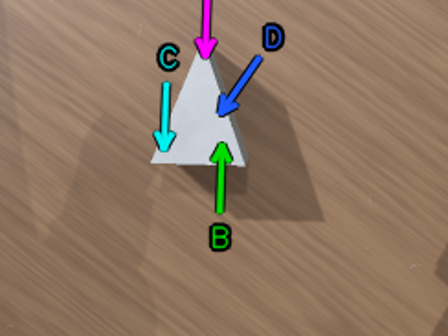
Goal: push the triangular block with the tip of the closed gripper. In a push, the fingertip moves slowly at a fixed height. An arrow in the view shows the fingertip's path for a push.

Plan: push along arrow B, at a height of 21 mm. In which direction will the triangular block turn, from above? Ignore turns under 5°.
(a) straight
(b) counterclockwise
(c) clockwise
b
